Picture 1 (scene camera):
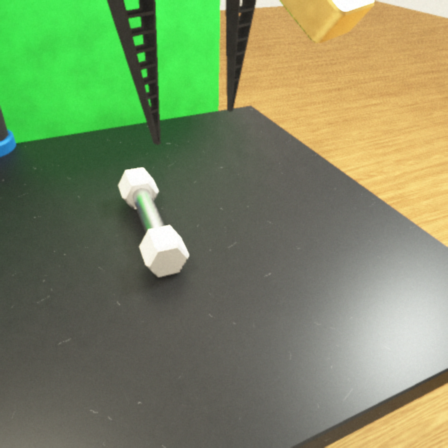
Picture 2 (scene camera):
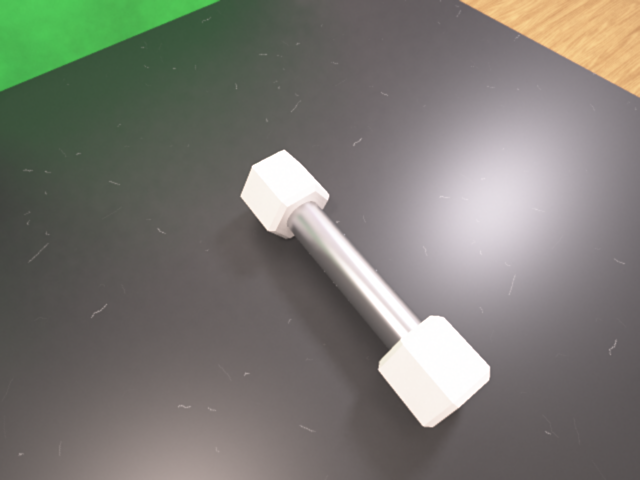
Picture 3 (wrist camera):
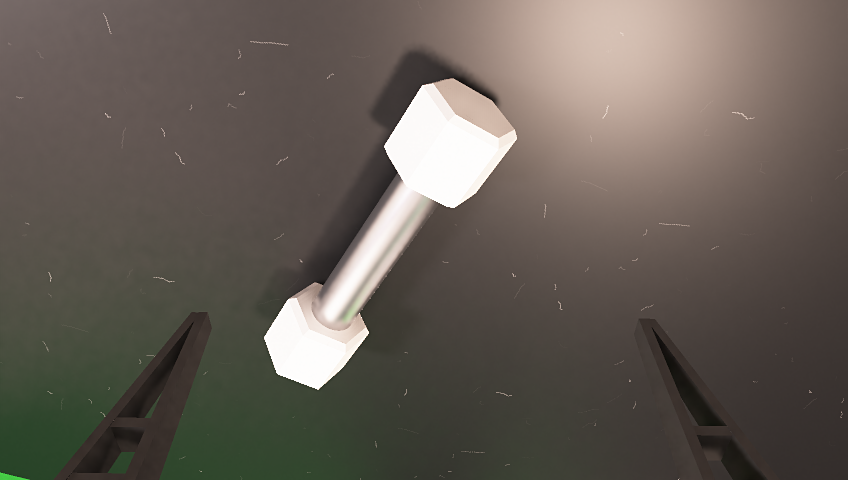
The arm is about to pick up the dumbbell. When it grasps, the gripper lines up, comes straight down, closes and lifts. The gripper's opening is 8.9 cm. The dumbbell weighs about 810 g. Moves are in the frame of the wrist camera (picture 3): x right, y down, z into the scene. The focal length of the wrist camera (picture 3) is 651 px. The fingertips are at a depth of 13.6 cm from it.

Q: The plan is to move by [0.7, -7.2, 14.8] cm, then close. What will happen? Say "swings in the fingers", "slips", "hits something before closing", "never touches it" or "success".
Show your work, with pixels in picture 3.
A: Open fingertips: [337, 112] and [541, 115]
Their height above the table: 1.6 cm
Way in: clear.
The fingers overlap it by 2.6 cm from their tips.
They meet a corner or a slope.
That's too steep for friction to hold.
Answer: slips

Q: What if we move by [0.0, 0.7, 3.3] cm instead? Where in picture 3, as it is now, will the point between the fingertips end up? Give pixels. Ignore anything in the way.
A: [423, 335]

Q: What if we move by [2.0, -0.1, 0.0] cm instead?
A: [521, 317]

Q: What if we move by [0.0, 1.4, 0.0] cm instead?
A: [423, 390]

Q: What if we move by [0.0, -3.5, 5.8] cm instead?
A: [423, 181]

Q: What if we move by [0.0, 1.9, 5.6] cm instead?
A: [424, 365]

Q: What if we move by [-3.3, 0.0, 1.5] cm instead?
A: [280, 315]

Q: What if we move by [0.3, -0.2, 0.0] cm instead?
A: [438, 312]
